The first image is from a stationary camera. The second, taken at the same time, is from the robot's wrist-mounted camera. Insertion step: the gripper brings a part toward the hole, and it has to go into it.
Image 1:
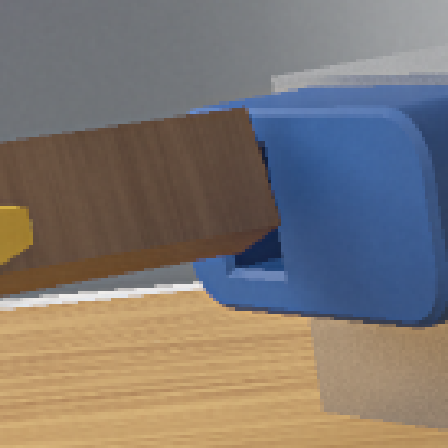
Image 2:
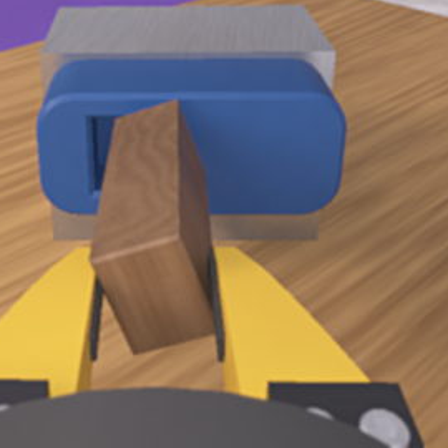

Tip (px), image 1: (245, 180)
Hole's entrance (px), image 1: (245, 210)
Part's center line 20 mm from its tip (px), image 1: (145, 196)
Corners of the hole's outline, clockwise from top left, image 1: (210, 147), (261, 148), (281, 274), (229, 269)
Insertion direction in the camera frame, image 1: [0.73, -0.19, 0.65]
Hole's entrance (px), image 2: (125, 157)
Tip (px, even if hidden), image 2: (161, 144)
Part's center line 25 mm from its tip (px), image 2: (159, 194)
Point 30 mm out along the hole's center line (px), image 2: (120, 223)
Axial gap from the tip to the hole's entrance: 4.7 mm
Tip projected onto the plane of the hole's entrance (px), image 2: (160, 135)
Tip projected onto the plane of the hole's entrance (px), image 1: (268, 175)

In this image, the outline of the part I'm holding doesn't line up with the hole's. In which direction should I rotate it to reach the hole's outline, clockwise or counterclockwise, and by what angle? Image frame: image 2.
Clockwise, 20°.

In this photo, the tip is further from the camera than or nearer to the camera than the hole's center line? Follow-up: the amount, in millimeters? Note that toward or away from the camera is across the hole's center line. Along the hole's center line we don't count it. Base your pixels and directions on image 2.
7.1 mm nearer

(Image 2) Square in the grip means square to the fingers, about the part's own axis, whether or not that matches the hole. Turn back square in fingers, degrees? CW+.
+20°

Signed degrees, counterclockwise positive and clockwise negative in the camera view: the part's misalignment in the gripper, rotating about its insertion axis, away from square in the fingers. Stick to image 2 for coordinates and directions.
20°

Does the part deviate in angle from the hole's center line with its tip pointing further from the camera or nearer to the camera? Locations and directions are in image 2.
Further

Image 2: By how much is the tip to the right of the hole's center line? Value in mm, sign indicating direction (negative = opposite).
9.6

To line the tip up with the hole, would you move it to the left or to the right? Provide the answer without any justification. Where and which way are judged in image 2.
Left
